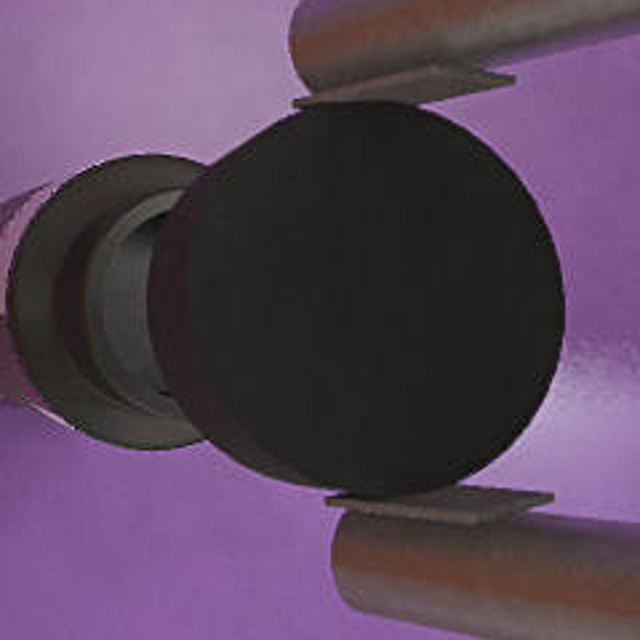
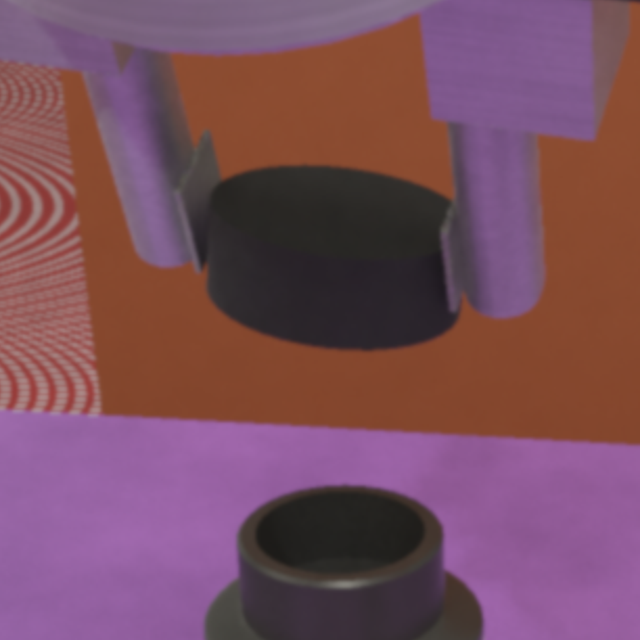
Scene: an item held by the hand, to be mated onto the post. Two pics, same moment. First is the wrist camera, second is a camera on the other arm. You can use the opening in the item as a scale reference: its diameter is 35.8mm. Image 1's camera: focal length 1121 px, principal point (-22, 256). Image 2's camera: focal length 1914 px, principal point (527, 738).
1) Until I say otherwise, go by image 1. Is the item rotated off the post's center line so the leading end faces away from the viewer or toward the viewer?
away
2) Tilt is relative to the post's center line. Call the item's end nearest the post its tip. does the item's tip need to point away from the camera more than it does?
no
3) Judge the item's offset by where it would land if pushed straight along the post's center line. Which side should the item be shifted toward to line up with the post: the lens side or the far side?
the far side
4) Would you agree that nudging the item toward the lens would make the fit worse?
Yes
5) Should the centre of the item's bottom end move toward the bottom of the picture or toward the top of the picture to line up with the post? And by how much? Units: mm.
down, 0.1 mm
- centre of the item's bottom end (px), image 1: (317, 306)
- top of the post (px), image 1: (194, 303)
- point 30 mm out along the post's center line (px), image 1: (289, 306)
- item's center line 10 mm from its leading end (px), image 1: (361, 296)
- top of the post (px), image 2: (340, 531)
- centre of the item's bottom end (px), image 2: (334, 298)
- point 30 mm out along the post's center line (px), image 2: (332, 361)
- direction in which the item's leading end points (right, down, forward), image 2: [-0.13, 0.82, 0.56]
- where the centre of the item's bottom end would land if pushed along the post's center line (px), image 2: (344, 527)
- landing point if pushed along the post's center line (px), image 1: (185, 302)
